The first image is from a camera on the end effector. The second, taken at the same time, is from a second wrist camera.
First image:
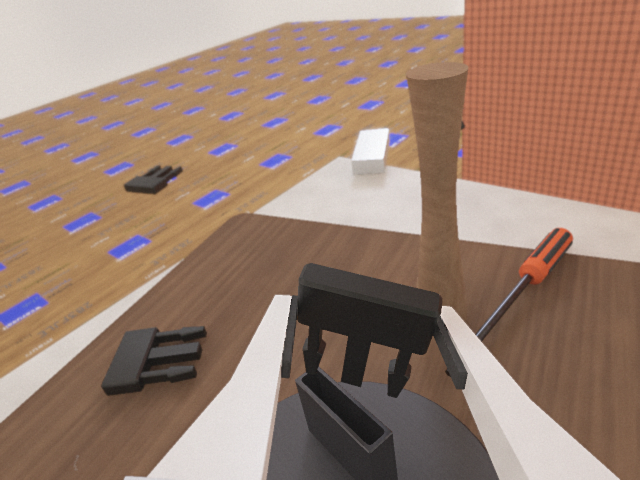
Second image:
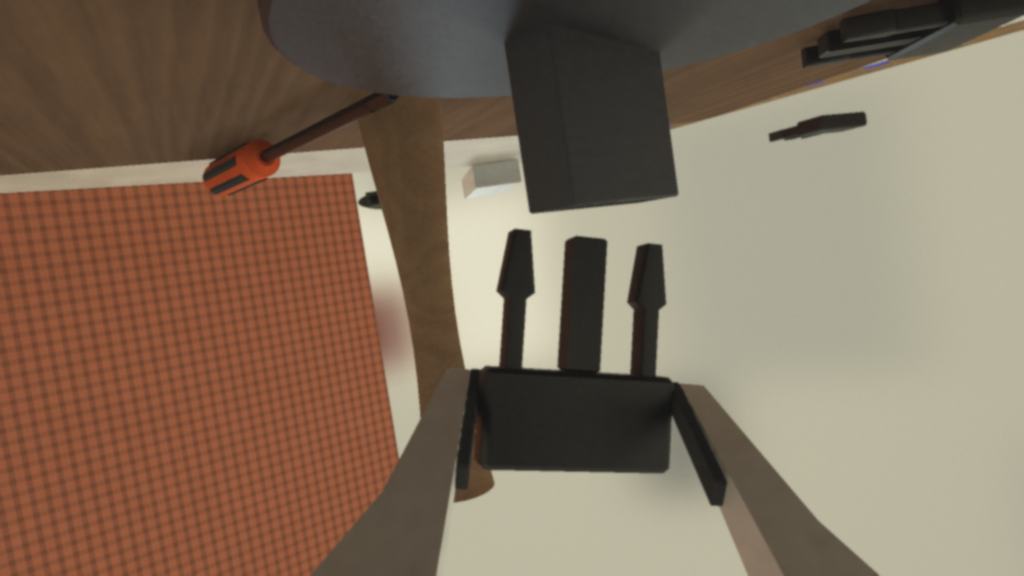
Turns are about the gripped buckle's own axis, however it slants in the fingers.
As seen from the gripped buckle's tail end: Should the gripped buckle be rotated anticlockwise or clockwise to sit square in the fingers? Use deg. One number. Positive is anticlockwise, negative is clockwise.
13
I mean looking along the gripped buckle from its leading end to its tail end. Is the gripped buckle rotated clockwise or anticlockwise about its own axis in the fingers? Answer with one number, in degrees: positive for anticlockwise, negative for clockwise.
13
